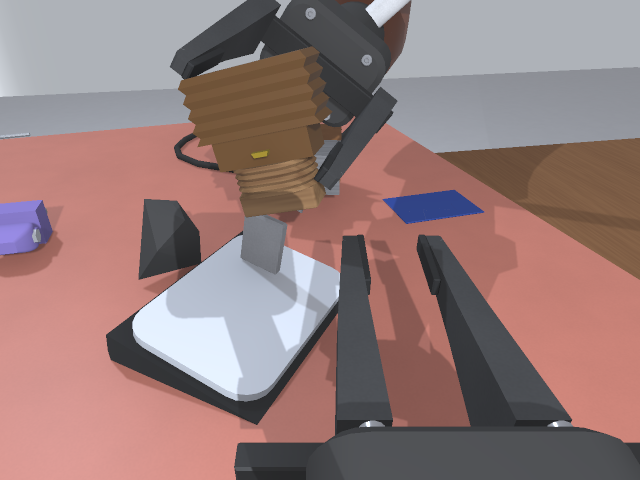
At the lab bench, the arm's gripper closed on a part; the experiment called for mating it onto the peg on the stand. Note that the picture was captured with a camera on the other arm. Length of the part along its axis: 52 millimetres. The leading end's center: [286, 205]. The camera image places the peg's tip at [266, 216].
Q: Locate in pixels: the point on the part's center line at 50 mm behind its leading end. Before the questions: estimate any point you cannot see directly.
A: [249, 70]
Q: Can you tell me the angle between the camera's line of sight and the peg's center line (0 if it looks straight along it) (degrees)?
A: 57 degrees
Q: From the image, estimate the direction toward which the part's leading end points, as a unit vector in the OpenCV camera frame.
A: [0.23, 0.89, 0.38]
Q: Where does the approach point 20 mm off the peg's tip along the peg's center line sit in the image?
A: [272, 172]
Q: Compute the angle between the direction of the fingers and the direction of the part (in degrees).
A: 84 degrees
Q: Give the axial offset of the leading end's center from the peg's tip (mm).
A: 10 mm
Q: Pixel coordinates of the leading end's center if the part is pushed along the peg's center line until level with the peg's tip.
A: [282, 227]
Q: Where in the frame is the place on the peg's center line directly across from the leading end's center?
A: [269, 194]
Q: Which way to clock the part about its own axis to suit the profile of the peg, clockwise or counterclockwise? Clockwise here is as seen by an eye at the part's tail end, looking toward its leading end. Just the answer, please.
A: Clockwise
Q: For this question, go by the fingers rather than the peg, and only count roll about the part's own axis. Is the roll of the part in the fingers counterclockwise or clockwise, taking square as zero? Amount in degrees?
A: Clockwise, 4 degrees
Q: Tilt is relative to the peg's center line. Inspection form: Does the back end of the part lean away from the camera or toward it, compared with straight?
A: The back end leans 12° away from the camera.
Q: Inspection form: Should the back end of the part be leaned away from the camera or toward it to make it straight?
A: The back end should be leaned 12° toward the camera.
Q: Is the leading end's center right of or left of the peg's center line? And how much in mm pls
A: Right, 7 mm
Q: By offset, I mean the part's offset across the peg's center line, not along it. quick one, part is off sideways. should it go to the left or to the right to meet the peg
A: to the left
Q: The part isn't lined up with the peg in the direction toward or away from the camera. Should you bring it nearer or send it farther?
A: Farther
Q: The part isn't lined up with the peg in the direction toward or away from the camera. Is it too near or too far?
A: Too near
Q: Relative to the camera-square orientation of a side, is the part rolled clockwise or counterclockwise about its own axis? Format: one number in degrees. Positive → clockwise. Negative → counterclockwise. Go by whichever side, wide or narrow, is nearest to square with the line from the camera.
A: 22
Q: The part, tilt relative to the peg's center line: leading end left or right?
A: Right
